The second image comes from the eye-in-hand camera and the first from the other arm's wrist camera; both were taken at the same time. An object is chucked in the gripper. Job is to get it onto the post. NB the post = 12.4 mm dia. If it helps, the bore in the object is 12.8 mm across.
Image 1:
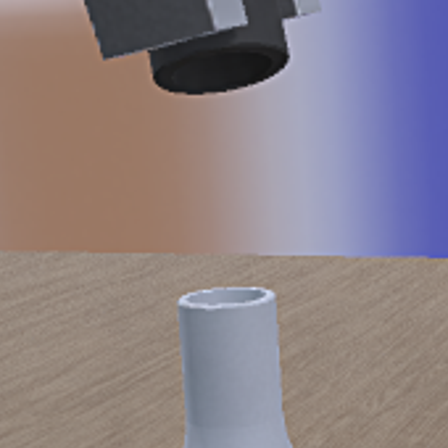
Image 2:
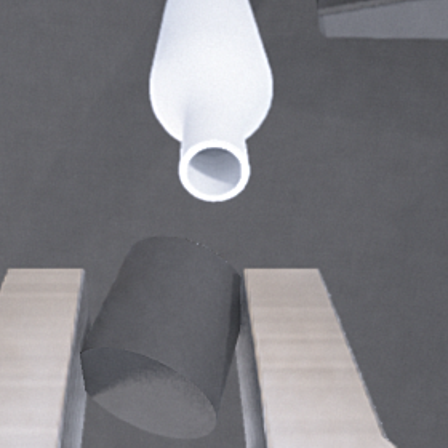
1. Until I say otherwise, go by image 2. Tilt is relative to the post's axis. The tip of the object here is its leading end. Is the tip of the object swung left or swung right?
It's swung right.

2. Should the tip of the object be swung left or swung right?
It should be swung left.

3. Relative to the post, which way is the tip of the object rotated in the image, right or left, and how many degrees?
Right, 16 degrees

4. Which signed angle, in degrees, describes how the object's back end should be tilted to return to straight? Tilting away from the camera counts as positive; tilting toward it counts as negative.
-14°

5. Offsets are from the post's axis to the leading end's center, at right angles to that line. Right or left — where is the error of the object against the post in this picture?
Left

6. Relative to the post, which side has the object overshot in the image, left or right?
Left
